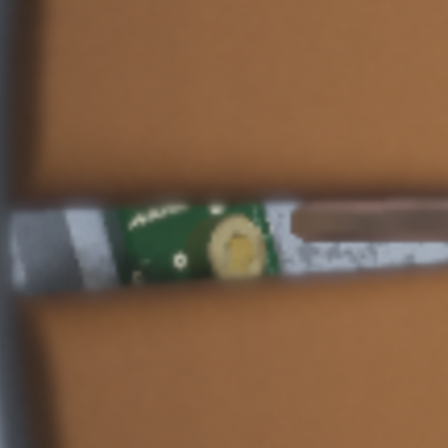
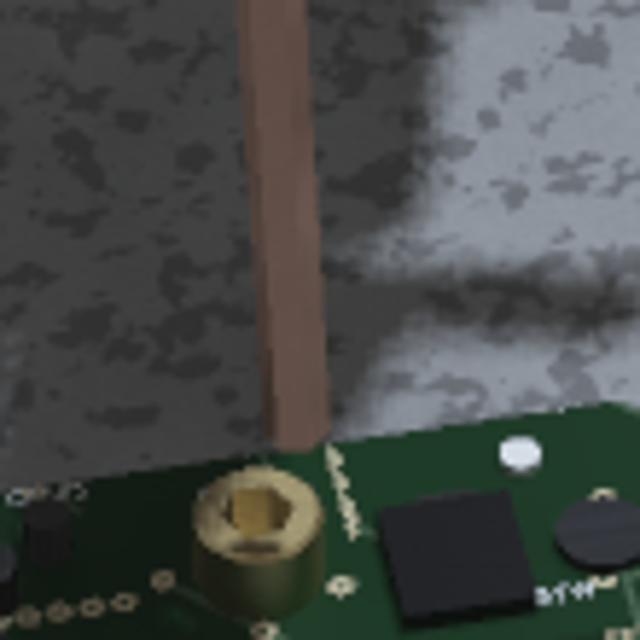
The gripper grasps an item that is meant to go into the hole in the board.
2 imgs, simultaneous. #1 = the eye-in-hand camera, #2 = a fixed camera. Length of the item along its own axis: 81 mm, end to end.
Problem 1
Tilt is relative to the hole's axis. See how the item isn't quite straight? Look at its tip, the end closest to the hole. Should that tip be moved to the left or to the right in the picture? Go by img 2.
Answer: Left

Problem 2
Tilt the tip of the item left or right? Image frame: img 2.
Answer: Left

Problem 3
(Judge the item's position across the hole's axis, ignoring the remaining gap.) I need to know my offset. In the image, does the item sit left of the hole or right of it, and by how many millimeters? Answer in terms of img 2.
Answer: Right of it, 3.0 mm

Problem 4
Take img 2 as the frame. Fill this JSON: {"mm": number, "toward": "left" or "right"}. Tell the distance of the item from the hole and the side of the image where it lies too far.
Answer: {"mm": 3.0, "toward": "right"}

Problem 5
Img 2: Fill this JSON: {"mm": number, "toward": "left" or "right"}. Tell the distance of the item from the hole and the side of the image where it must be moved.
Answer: {"mm": 3.0, "toward": "left"}

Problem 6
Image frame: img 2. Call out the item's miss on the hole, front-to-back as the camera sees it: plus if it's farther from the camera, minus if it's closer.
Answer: -2.8 mm

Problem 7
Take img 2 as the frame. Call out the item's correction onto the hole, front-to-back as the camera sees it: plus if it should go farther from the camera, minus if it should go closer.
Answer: +2.8 mm

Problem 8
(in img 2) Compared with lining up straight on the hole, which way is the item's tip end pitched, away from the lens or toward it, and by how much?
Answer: Toward the lens, 5.1°

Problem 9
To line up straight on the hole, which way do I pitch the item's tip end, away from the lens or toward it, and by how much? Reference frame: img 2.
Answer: Away from the lens, 5.1°

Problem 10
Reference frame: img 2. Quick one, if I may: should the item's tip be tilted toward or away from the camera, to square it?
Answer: Away
